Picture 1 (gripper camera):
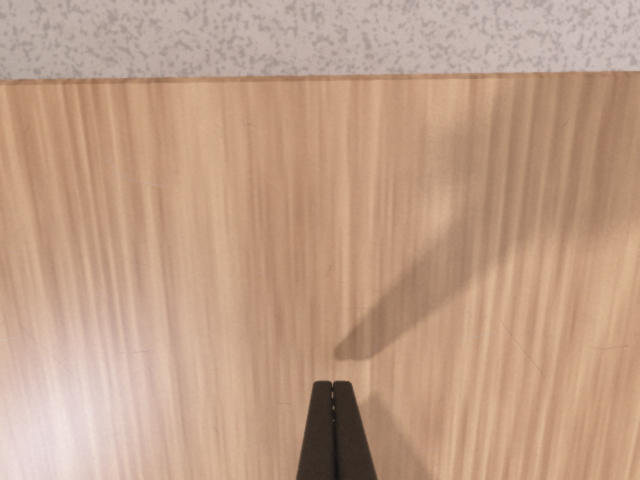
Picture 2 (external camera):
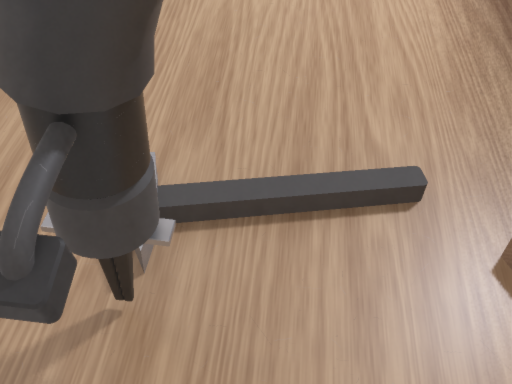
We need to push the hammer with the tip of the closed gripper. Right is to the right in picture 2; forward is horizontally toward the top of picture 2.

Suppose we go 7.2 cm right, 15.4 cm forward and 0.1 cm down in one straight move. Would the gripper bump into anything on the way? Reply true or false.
true
